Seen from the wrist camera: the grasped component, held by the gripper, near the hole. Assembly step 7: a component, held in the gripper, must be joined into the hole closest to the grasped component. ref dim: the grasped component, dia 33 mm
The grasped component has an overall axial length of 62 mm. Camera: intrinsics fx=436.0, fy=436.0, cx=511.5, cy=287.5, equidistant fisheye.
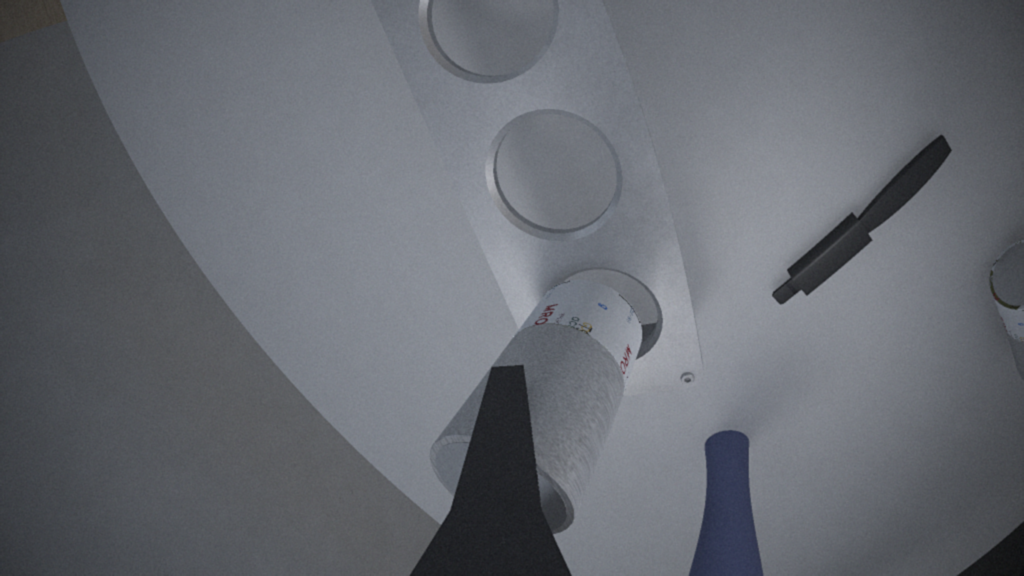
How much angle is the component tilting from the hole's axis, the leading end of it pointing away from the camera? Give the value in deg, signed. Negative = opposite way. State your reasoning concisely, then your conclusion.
Leading end at (588, 327)
30 mm back along its center line: (553, 394)
If it were straight, that would be at (567, 400)
The difference has a component of 1.0 px towards the camera
At about 2.67 px/mm, that's 1.0 / 2.67 = 0.4 mm
Its back end leans asin(0.4 / 30) = 1° that way, so its leading end points away from the camera
Answer: 1
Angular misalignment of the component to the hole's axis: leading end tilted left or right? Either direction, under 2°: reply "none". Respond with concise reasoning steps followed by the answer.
Leading end at (588, 327)
30 mm back along its center line: (553, 394)
If it were straight, that would be at (567, 400)
The difference has a component of 15.4 px left
At about 4.02 px/mm, that's 15.4 / 4.02 = 3.8 mm
Its back end leans asin(3.8 / 30) = 7° that way, so its leading end points right
Answer: right
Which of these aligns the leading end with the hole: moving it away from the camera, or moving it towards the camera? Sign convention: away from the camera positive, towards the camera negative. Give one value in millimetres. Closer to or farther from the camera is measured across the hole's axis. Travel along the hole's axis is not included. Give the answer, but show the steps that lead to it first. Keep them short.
Leading end at (588, 327), hole at (602, 320)
Gap along the axis ≈ 4.0 mm
Pushed straight in, it lands at (590, 319)
Its miss has a component of 2.3 px away from the camera
Scale that way ≈ 2.6 px/mm
Offset = 2.3 / 2.6 = 0.9 mm
Answer: -0.9
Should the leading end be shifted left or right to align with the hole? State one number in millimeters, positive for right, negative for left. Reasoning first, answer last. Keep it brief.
Leading end at (588, 327), hole at (602, 320)
Gap along the axis ≈ 4.0 mm
Pushed straight in, it lands at (590, 319)
Its miss has a component of 11.6 px left
Scale that way ≈ 3.25 px/mm
Offset = 11.6 / 3.25 = 3.6 mm
Answer: 3.6
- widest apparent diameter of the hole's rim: 109 px
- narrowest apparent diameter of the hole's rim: 88 px
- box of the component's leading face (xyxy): [537, 279, 642, 370]
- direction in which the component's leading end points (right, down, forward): [0.42, -0.48, 0.77]
